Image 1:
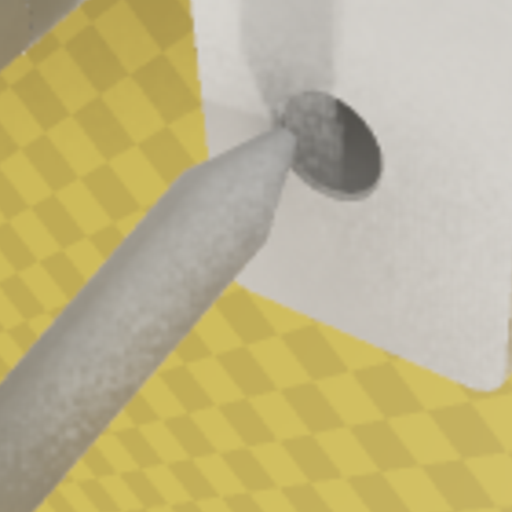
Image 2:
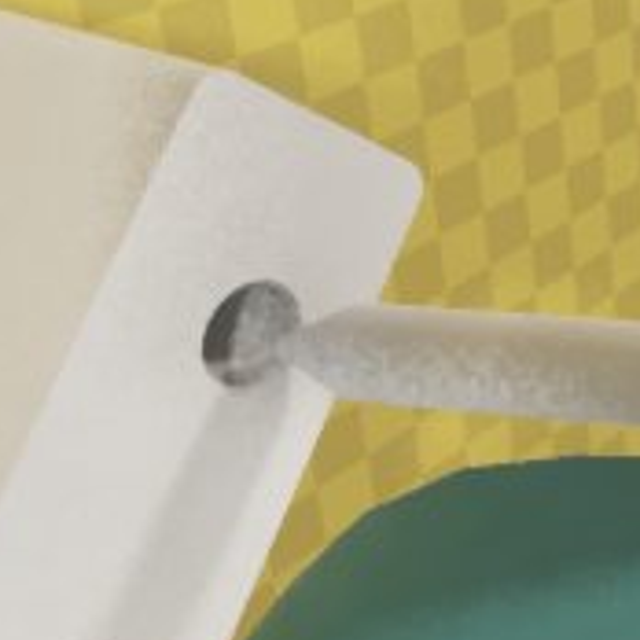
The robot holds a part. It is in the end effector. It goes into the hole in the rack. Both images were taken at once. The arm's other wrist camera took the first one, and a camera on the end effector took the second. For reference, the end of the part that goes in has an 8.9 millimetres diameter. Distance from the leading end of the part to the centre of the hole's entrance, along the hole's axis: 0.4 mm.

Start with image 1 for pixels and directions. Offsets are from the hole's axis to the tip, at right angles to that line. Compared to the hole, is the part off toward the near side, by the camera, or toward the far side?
Toward the far side, 2.4 mm.
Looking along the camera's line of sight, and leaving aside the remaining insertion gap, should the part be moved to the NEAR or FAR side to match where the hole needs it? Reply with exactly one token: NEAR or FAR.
NEAR
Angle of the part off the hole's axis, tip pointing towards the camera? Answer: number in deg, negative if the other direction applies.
9
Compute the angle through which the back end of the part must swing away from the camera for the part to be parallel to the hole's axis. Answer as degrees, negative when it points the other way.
-9
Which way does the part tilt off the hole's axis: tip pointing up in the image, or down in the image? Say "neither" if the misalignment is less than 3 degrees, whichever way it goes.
Up
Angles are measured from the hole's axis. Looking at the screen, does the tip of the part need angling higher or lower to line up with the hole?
Lower
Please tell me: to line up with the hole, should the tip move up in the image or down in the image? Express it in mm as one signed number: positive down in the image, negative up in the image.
2.9
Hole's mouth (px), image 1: (326, 146)
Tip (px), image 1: (285, 136)
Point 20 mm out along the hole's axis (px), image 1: (159, 301)
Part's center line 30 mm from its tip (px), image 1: (47, 411)
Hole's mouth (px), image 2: (252, 336)
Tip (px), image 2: (285, 346)
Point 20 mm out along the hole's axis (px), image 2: (425, 395)
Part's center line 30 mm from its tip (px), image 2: (570, 368)
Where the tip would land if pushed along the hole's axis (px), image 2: (282, 344)
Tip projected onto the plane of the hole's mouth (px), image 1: (288, 133)
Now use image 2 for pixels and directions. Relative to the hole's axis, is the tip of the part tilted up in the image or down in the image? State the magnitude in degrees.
Down, 11 degrees
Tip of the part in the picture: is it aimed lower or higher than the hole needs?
lower
